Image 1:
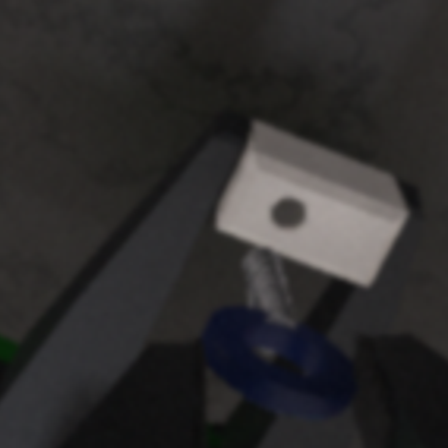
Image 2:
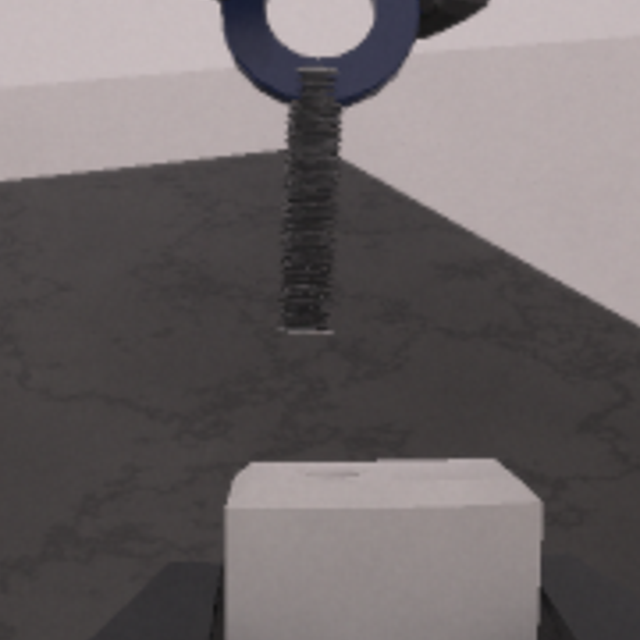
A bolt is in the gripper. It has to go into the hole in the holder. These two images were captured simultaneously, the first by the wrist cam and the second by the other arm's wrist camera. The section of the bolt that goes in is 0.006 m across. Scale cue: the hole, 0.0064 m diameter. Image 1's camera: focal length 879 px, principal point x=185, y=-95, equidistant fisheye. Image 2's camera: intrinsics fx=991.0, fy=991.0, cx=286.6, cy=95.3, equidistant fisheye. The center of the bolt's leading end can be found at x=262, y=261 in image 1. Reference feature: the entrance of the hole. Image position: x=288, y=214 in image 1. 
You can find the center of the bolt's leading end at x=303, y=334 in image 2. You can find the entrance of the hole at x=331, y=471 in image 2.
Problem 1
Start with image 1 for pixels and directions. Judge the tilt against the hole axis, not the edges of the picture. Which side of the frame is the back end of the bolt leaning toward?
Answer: Right

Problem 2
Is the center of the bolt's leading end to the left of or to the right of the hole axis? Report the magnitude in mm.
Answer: Left, 4.6 mm

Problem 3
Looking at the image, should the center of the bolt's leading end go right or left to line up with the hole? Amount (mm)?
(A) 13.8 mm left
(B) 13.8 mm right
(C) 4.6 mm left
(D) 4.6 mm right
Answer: D

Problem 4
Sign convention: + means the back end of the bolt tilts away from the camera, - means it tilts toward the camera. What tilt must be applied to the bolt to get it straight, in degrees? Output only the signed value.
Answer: +2

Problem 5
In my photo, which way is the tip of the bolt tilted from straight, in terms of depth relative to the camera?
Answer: Away from the camera

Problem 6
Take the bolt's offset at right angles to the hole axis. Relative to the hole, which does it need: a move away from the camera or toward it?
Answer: toward
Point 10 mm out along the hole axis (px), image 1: x=290, y=235
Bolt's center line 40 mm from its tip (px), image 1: x=283, y=382
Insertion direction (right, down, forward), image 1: [0.09, -0.03, 1.00]
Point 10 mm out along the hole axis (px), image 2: x=332, y=378
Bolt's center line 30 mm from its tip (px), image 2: x=318, y=47
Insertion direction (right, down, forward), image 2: [-0.01, 0.98, -0.19]
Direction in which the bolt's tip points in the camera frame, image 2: [-0.05, 0.97, -0.25]
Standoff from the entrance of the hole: 14.9 mm
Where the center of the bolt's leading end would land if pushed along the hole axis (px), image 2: x=302, y=478
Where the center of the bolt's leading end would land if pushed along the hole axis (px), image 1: x=263, y=227
